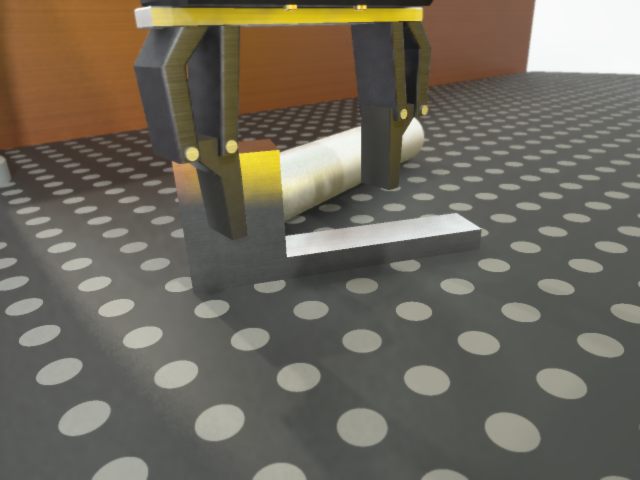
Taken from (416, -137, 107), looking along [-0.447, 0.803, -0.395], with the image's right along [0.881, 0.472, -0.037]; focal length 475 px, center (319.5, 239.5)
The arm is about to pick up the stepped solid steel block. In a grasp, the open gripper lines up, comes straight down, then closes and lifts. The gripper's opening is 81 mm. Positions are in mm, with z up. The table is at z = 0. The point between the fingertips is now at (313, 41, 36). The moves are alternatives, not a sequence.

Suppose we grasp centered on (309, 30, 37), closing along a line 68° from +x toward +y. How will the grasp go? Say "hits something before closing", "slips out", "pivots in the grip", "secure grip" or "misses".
slips out

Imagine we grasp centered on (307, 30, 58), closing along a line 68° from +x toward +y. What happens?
A finger catches its edge, and pushes it aside.
